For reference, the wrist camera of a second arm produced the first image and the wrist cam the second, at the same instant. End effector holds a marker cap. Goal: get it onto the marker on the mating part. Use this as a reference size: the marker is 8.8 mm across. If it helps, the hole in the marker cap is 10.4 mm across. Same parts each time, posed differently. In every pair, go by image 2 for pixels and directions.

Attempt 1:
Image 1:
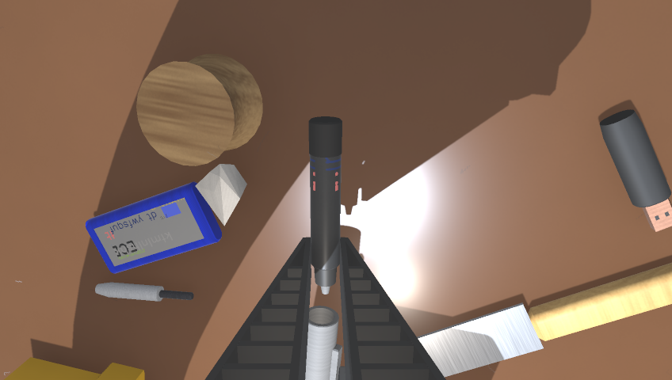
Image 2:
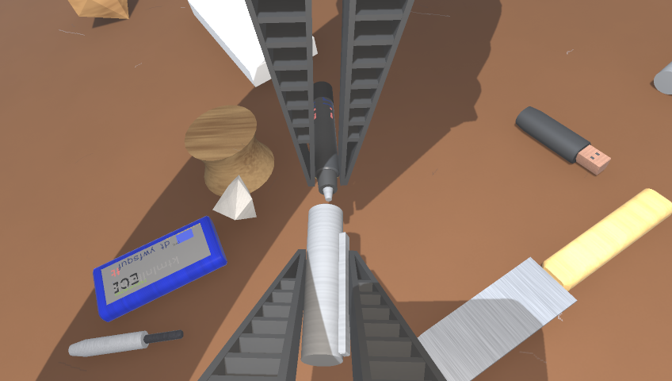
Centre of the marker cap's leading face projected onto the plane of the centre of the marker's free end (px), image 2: (324, 195)

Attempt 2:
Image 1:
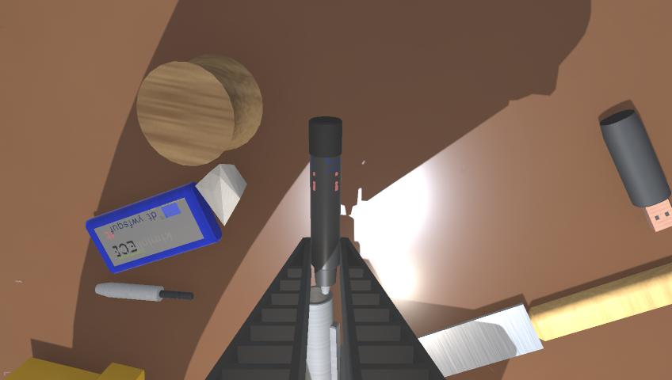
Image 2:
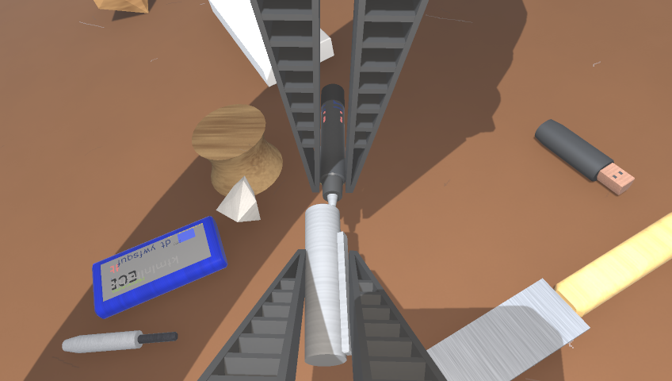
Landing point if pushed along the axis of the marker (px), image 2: (322, 208)

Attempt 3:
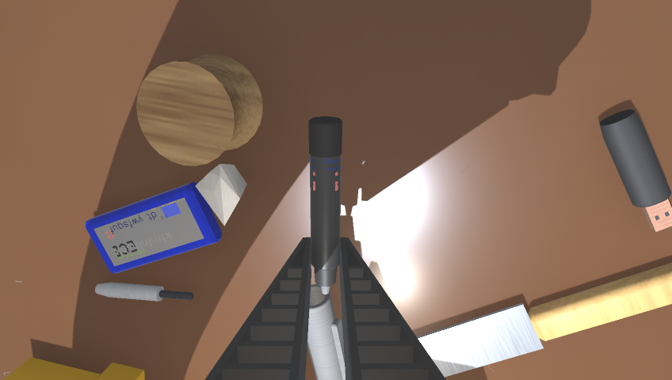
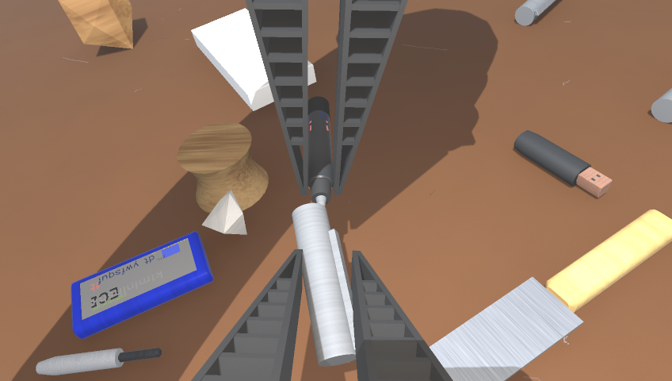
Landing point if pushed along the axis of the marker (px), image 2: (309, 208)

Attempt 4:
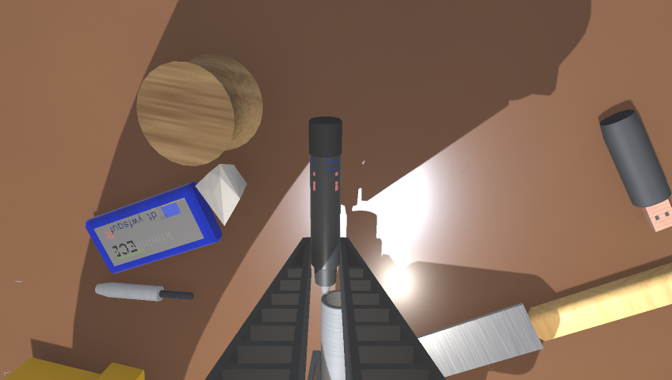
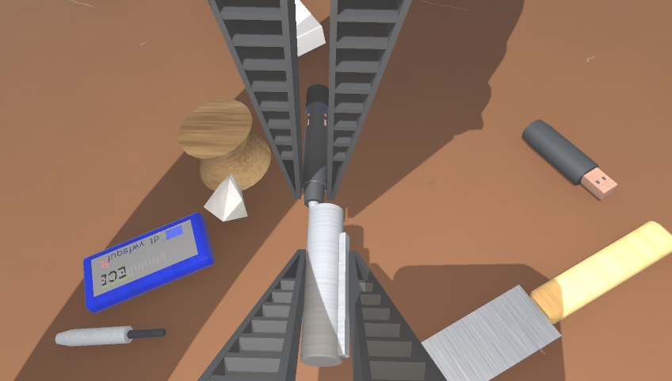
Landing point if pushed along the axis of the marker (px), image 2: (326, 210)

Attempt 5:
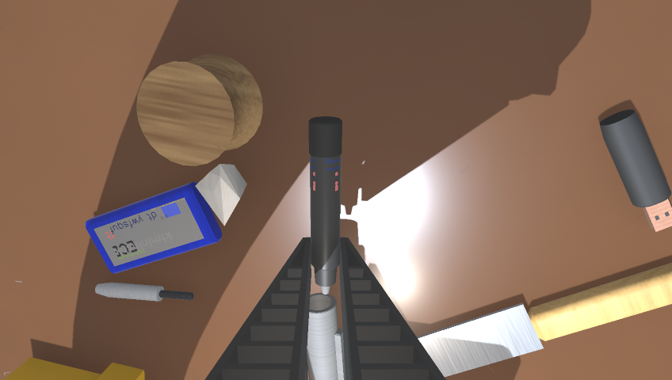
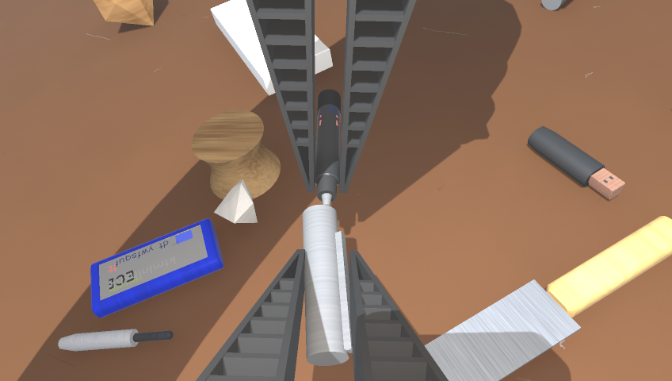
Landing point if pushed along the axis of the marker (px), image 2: (319, 205)

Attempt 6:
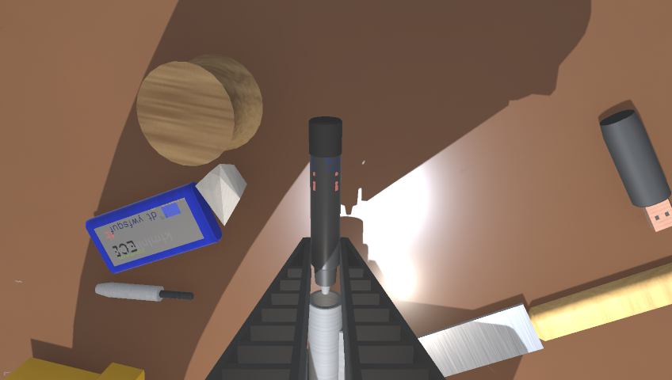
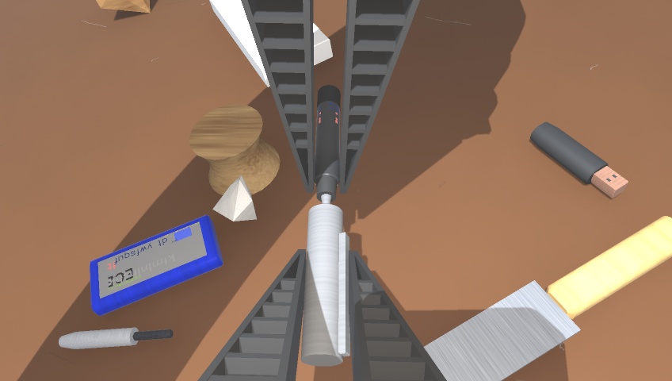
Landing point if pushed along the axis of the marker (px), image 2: (326, 207)
